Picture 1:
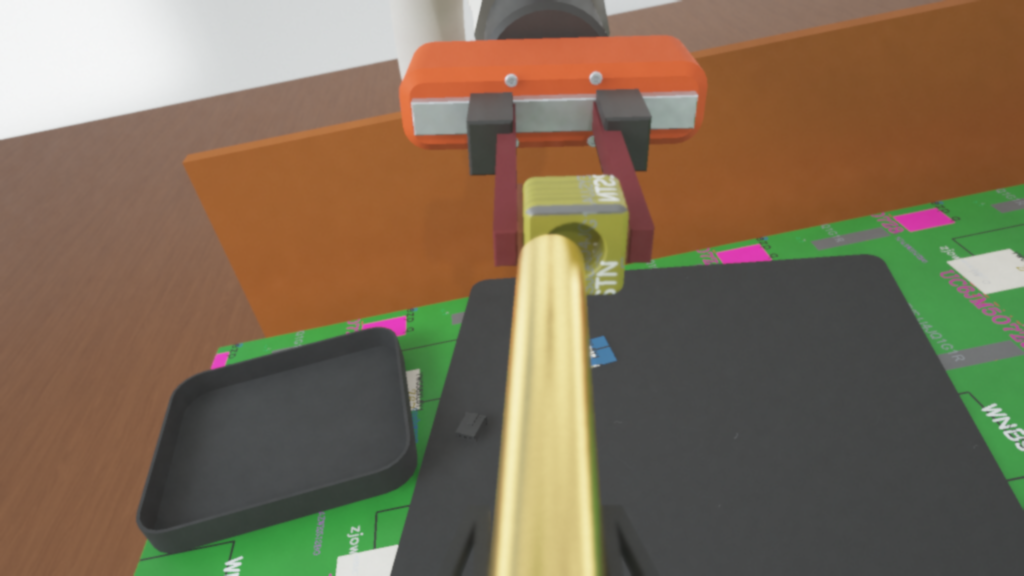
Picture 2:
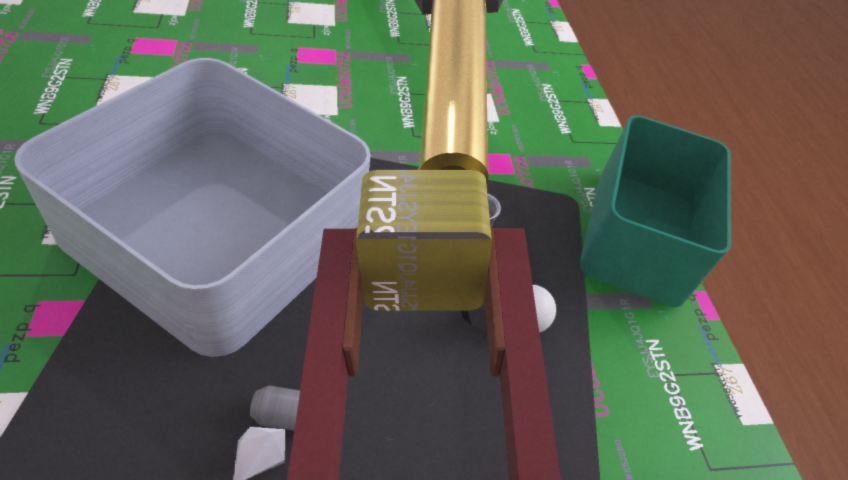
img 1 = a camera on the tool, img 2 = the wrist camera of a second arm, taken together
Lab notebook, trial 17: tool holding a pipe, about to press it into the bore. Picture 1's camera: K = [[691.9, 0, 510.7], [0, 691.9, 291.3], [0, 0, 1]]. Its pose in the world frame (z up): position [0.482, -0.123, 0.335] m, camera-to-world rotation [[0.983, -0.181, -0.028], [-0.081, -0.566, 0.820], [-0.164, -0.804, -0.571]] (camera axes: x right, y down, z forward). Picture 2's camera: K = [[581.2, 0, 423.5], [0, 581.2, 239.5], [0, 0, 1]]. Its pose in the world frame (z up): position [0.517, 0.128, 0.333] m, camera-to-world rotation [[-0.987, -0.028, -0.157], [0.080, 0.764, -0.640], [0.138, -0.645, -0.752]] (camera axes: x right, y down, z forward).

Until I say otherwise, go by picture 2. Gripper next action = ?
Swing the pipe's tail end 3 deg left and 2 deg to the far side, pivoting on its tip. Move the pipe 0.6 cm left and 0.1 cm to the far side. Then slide it straight in.
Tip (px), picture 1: [550, 264]
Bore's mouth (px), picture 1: [573, 252]
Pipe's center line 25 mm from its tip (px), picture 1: [550, 319]
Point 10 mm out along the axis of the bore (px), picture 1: [575, 272]
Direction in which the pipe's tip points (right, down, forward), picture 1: [0.05, -0.53, 0.85]
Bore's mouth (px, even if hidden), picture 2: [427, 207]
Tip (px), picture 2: [453, 177]
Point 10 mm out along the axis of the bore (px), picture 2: [426, 177]
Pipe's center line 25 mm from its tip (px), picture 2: [455, 109]
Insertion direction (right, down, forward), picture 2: [0.00, 0.77, -0.64]
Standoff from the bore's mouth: 0.8 cm
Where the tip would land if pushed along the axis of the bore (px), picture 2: [454, 203]
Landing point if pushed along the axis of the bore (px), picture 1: [549, 247]
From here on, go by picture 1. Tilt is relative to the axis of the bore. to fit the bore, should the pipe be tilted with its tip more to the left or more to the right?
left
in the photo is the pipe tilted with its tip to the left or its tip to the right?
right
